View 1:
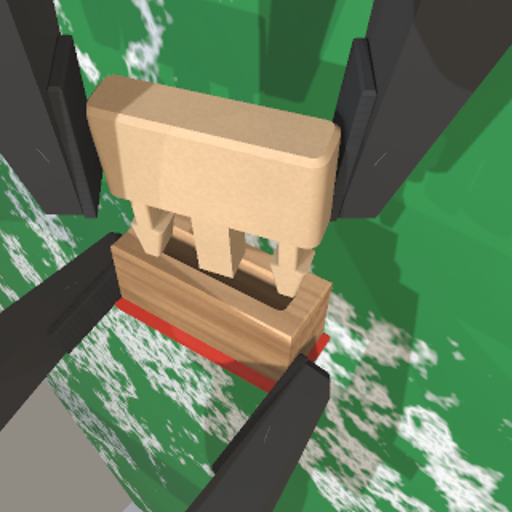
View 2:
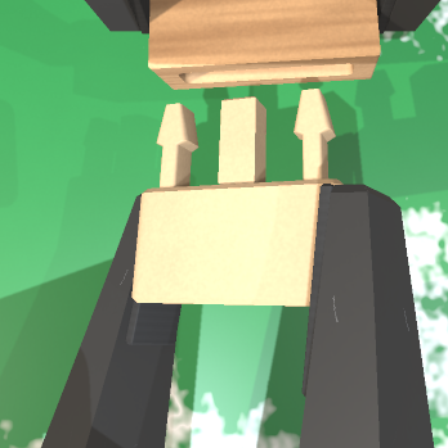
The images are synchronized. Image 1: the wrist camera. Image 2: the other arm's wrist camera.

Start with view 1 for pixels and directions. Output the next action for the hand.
Tilt the gripped clip's back end 3 degrees right and 7 degrees away from the camera, pivoting on its leading end. Twist it 11 degrees clockwise, as seen from its back end. Move the gripped clip 0.001 m left and 0.006 m away from the camera. Then push it straight in.
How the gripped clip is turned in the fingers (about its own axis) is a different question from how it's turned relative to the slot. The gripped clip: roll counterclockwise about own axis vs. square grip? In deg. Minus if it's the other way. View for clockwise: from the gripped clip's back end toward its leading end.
-22
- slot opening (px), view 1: (217, 263)
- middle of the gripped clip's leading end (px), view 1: (223, 260)
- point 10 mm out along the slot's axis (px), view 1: (216, 231)
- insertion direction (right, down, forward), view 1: [0.03, 0.65, 0.76]
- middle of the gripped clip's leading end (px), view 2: (244, 102)
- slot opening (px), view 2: (266, 74)
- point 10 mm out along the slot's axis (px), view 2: (267, 117)
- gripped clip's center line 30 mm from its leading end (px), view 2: (240, 249)
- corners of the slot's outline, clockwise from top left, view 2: (176, 73), (355, 63), (352, 74), (186, 83)
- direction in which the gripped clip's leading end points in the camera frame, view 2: [0.01, -0.94, 0.35]
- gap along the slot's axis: 0.007 m
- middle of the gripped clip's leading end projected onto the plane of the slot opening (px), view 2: (243, 69)
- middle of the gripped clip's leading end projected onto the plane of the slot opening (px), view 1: (223, 283)
